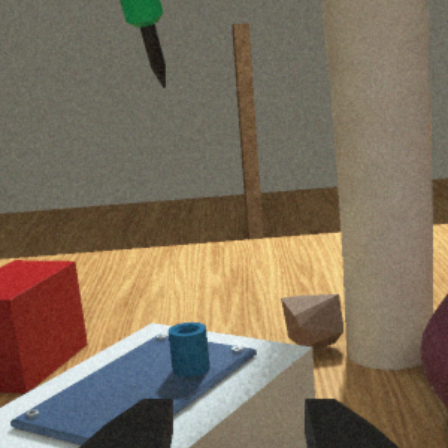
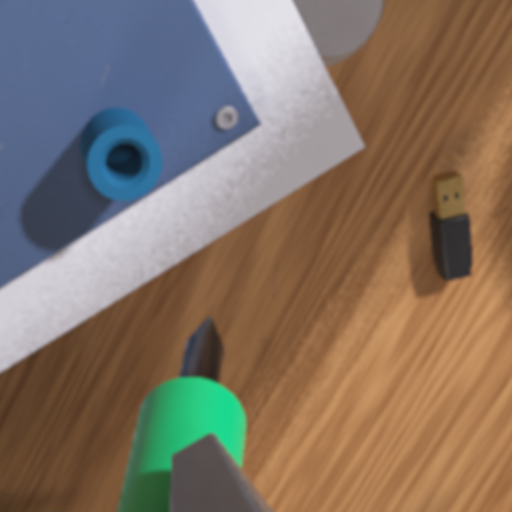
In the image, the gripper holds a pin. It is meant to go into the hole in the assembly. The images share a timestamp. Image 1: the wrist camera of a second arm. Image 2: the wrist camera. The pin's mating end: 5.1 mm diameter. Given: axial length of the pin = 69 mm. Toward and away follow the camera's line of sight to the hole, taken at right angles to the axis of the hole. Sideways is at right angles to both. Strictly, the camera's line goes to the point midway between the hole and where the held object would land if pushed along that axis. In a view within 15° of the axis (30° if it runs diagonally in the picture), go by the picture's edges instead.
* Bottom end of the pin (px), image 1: (164, 87)
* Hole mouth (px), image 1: (187, 328)
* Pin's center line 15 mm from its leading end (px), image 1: (152, 43)
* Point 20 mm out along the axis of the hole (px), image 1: (181, 277)
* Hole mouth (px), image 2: (125, 163)
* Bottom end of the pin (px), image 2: (209, 319)
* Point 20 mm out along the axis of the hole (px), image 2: (138, 191)
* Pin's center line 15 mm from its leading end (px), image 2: (199, 381)
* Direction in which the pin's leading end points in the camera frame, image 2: [0.14, -0.60, 0.79]
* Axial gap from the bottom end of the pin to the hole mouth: 86.5 mm
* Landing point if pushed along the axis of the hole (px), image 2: (130, 159)
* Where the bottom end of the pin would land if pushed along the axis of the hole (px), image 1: (188, 327)

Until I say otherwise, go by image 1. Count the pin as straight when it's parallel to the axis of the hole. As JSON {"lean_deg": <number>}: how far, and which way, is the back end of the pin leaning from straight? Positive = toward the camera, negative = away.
{"lean_deg": 15}

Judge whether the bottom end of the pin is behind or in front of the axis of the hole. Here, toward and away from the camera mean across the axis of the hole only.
Behind

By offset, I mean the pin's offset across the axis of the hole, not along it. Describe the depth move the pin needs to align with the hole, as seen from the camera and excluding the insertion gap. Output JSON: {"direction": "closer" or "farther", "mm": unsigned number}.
{"direction": "closer", "mm": 1.1}

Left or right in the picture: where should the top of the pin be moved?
Right

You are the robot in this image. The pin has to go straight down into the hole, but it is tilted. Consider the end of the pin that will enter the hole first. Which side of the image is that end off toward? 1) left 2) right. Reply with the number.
2
